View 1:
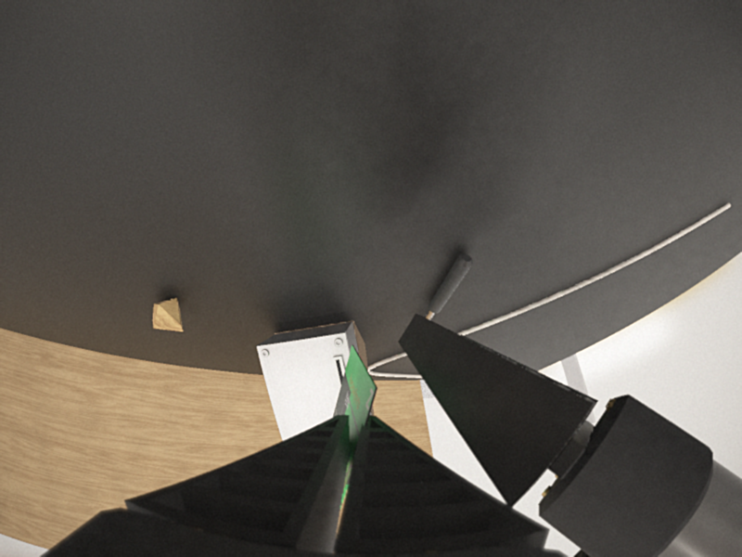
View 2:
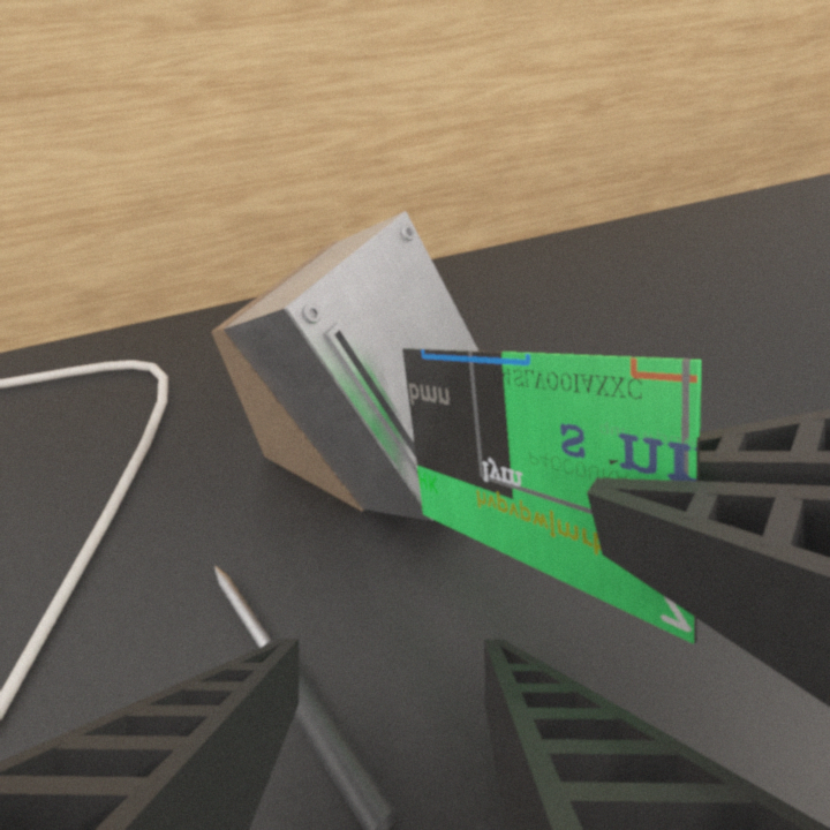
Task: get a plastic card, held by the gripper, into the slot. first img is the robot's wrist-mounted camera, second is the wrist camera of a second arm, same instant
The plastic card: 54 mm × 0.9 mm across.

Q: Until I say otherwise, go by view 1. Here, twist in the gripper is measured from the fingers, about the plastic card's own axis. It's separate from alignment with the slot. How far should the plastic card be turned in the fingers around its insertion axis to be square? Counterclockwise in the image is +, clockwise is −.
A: 16°
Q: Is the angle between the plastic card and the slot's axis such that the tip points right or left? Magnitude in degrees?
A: Left, 10°
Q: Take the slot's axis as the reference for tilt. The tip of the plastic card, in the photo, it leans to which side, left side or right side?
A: left
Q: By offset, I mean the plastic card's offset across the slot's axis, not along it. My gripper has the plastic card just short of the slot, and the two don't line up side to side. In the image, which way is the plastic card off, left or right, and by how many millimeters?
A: Left, 6.0 mm
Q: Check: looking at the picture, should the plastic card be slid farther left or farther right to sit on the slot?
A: Farther right
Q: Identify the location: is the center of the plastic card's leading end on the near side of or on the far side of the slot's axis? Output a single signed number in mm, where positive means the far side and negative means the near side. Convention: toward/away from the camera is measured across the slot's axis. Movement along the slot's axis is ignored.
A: -9.7
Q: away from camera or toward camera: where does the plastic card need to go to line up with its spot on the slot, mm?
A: away from camera, 9.7 mm
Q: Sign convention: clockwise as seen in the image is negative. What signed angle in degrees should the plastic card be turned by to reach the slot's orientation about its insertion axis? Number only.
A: 26
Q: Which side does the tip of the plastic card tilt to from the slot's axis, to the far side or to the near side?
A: Far side
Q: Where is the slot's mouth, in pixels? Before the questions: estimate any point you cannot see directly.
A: [346, 400]
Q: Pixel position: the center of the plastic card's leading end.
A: [341, 386]
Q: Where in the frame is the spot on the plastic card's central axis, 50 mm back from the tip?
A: [348, 417]
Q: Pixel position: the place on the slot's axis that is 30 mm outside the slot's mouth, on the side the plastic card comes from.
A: [339, 422]
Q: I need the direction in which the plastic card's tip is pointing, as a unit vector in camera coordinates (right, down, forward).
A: [-0.15, 0.03, 0.99]
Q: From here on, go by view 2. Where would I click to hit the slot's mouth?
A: [386, 407]
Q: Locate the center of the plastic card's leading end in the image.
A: [413, 434]
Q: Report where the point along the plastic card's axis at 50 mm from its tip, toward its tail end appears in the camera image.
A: [538, 468]
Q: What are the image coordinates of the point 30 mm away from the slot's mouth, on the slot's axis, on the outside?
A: [461, 403]
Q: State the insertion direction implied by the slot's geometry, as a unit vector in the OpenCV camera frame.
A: [-0.70, 0.03, 0.72]
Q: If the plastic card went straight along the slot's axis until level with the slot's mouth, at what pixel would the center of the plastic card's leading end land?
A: [405, 434]
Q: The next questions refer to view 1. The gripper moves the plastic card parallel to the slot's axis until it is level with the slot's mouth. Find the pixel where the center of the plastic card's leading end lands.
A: [342, 384]
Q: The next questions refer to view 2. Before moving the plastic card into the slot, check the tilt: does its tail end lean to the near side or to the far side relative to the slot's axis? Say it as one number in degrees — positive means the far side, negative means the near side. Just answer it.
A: -8
